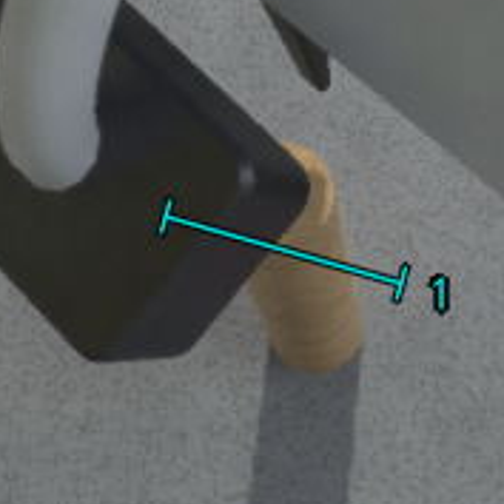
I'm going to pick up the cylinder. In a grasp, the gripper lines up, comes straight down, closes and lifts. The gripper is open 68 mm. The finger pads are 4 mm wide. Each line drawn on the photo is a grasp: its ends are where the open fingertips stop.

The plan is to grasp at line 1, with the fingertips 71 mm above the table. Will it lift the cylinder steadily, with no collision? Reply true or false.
true
